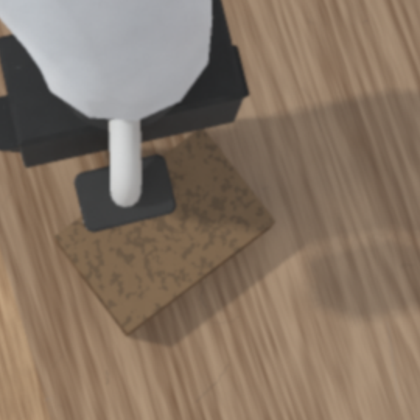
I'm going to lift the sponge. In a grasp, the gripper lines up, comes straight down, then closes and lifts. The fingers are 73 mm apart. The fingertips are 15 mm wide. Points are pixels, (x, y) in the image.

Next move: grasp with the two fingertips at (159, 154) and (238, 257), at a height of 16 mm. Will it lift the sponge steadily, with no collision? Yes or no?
Yes
